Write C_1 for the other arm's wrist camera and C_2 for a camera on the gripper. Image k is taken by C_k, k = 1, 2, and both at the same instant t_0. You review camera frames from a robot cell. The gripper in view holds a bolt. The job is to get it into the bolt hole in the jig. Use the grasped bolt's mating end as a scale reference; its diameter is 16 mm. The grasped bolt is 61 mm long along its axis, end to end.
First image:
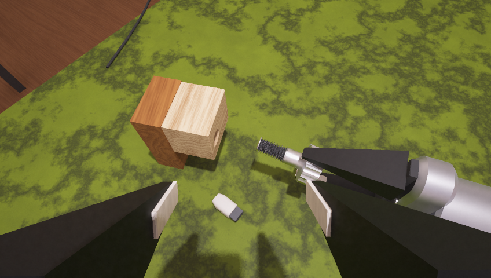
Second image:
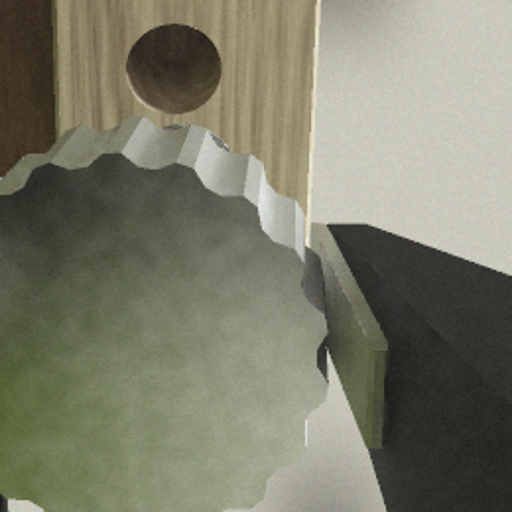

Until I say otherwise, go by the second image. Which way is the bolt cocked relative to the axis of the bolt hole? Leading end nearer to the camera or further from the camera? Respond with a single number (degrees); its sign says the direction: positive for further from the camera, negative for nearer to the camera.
9
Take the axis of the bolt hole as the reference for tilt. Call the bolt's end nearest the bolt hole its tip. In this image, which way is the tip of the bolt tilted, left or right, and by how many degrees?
Right, 7 degrees
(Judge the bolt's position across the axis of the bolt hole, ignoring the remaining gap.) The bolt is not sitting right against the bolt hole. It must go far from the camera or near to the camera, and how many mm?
Near to the camera, by 2.1 mm.
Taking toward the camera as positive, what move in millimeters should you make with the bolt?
2.1 mm
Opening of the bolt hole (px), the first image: [216, 137]
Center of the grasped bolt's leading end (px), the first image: [258, 144]
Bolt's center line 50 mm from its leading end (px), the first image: [307, 163]
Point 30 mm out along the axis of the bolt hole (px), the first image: [245, 143]
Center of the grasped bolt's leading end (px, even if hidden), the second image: [185, 174]
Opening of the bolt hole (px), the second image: [173, 69]
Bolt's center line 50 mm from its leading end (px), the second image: [137, 306]
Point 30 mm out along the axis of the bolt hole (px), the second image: [181, 130]
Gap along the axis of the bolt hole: 41.8 mm
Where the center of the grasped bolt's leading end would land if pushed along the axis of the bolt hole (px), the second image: [174, 81]
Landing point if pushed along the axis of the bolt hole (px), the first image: [216, 135]
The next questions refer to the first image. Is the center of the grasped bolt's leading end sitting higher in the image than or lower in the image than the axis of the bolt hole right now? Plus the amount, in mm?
Higher, 1.9 mm
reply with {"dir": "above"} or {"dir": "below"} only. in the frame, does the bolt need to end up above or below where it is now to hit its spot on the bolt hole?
{"dir": "below"}
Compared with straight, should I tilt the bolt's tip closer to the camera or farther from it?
Farther from the camera.
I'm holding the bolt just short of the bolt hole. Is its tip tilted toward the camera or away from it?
Toward the camera.
